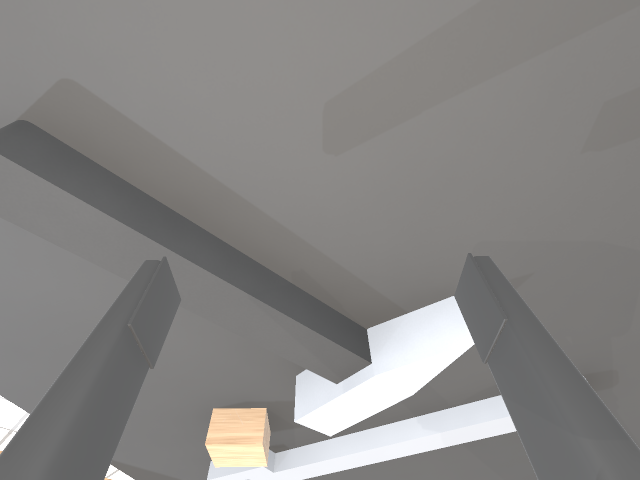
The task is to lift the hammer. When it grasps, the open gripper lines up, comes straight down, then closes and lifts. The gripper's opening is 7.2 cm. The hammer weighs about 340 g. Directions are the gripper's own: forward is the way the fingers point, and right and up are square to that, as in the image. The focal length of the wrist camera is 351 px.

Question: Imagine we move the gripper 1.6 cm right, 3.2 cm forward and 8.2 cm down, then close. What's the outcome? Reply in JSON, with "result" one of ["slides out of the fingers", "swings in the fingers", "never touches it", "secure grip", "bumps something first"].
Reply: {"result": "secure grip"}
